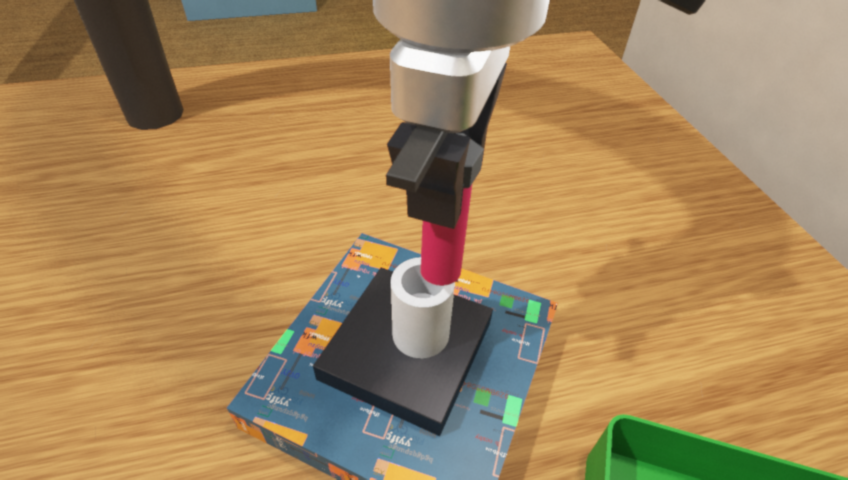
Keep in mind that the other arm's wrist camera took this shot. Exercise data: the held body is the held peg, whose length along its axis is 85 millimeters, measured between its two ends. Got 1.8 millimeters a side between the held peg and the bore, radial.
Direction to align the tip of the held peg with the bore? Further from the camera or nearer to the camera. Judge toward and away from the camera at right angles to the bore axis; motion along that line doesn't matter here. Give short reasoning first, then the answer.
Tip at [440, 270], bore at [422, 280]
Gap along the axis ≈ 20.2 mm
Pushed straight in, it lands at [439, 291]
Its miss has a component of 9.6 px nearer to the camera
Scale that way ≈ 1.25 px/mm
Offset = 9.6 / 1.25 = 7.7 mm
So: Further
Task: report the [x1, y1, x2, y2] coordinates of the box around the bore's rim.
[400, 264, 444, 298]
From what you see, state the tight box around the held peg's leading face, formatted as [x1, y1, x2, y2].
[420, 255, 461, 285]
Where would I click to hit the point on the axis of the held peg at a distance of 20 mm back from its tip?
[442, 246]
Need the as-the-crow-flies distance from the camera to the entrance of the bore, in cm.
32.3 cm
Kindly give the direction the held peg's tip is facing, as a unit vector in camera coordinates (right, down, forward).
[-0.03, 0.71, 0.70]
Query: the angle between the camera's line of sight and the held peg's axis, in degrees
42°
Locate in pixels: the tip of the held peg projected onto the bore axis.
[423, 259]
